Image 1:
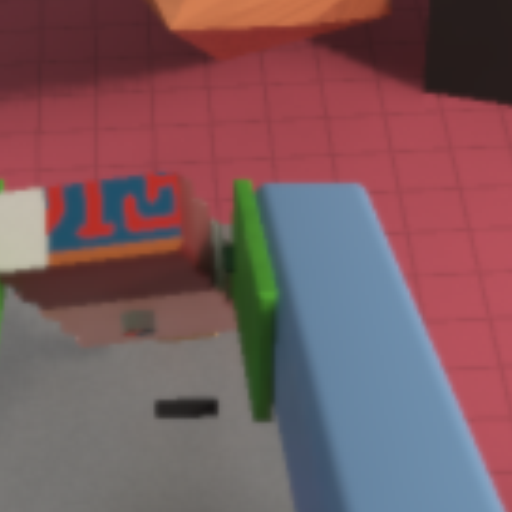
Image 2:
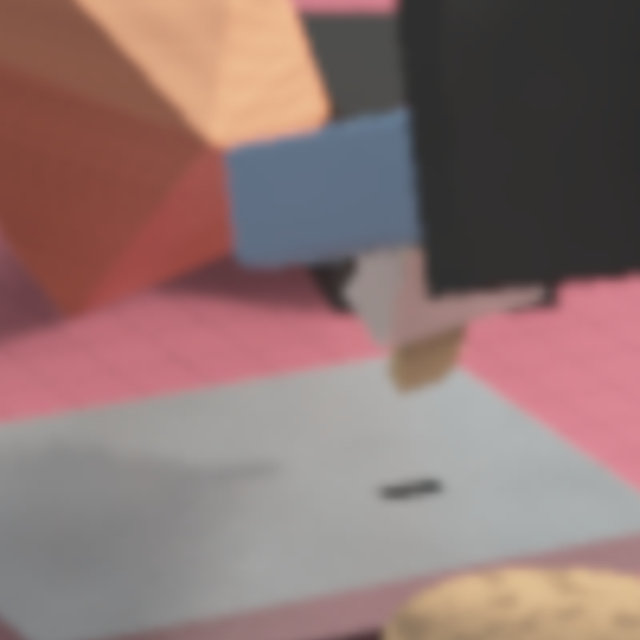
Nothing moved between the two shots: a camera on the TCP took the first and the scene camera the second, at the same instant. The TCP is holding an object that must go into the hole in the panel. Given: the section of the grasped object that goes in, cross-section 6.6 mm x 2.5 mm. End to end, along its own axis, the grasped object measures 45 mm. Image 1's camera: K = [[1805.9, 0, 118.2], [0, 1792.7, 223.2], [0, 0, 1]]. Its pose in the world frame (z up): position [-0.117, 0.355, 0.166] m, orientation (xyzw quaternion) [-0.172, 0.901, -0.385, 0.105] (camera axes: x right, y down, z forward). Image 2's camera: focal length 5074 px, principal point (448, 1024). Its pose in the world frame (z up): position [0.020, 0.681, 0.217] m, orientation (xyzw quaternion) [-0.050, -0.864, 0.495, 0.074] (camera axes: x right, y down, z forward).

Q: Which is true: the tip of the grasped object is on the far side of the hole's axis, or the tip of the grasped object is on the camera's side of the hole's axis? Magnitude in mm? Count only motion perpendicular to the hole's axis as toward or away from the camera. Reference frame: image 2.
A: far side, 1.8 mm
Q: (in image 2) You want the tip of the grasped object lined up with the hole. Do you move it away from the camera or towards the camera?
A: towards
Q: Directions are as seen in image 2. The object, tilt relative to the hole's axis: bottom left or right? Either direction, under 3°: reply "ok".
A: left
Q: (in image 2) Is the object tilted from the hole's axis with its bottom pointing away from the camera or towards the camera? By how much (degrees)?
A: away, 32°
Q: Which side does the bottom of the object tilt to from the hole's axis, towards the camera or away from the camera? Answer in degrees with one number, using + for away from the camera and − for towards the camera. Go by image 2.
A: 32
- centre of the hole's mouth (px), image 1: (186, 408)
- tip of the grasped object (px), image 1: (190, 332)
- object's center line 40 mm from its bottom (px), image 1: (99, 237)
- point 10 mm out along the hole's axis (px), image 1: (183, 346)
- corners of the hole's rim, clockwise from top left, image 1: (154, 399), (217, 397), (219, 416), (154, 419)
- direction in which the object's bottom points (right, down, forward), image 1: [0.23, 0.26, 0.94]
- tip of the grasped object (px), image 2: (416, 383)
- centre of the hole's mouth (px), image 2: (410, 490)
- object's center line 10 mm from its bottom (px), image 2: (434, 323)
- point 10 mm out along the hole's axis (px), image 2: (418, 395)
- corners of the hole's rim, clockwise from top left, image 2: (372, 490), (433, 478), (449, 489), (387, 501)
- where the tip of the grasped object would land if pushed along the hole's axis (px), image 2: (408, 482)
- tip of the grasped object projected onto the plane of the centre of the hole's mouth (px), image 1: (193, 397)
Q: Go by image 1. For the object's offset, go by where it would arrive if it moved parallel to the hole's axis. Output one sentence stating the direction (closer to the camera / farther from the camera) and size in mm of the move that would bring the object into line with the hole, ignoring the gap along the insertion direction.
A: Move it 1.6 mm closer to the camera.
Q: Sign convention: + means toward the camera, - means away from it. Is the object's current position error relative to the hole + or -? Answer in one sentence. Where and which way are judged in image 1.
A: The error is -.
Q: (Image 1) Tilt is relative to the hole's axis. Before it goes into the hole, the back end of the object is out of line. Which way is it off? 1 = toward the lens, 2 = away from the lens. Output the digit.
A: 1
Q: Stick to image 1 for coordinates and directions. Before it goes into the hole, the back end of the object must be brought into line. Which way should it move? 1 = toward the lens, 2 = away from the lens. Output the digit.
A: 2
